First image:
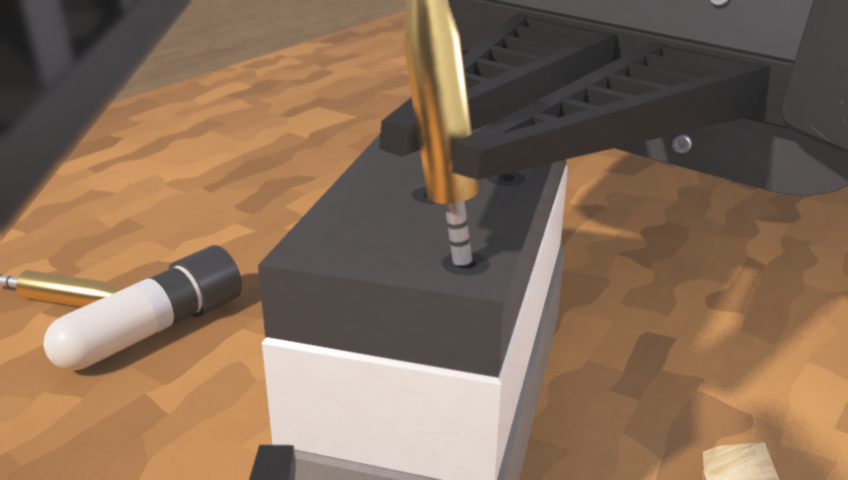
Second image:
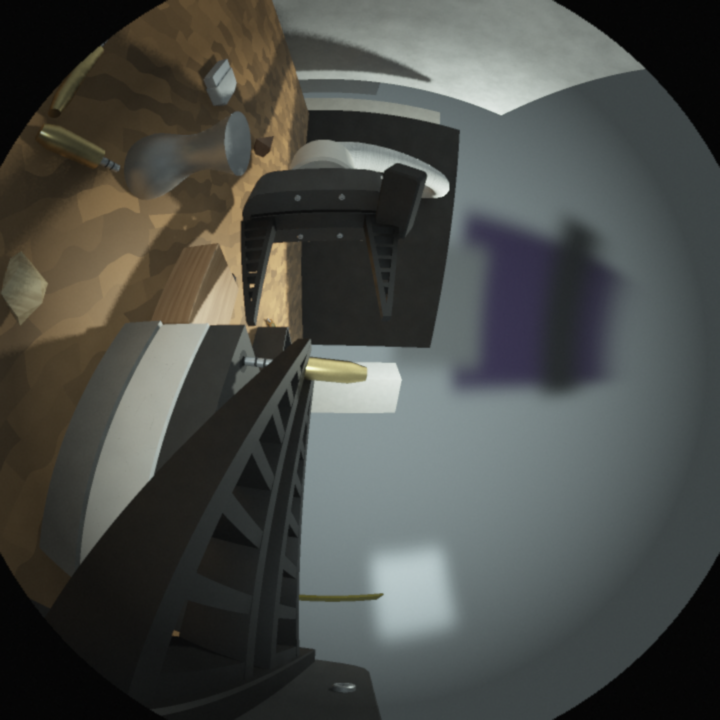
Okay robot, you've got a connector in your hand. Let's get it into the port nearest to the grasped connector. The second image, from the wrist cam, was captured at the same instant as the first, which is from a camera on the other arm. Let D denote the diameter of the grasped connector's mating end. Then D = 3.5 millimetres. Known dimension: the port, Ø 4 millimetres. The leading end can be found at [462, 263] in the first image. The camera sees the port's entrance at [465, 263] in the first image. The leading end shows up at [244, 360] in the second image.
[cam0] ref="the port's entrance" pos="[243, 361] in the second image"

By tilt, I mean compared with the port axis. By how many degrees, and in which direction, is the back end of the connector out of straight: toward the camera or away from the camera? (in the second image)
7°, away from the camera
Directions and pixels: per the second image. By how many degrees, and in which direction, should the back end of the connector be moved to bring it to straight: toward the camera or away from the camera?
7°, toward the camera
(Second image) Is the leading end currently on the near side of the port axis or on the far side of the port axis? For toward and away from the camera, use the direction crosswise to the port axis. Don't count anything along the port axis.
far side
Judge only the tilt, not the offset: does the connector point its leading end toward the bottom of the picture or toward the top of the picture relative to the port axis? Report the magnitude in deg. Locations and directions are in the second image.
up, 5°
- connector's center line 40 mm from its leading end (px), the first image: [432, 43]
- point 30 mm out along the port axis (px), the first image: [471, 105]
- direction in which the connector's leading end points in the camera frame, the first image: [0.14, 0.89, 0.44]
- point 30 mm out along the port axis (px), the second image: [320, 362]
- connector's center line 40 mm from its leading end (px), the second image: [346, 372]
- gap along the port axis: 0.3 mm
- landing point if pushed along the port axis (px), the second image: [244, 360]
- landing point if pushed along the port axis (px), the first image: [462, 264]
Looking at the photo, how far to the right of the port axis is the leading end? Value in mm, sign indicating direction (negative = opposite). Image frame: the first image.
-0.5
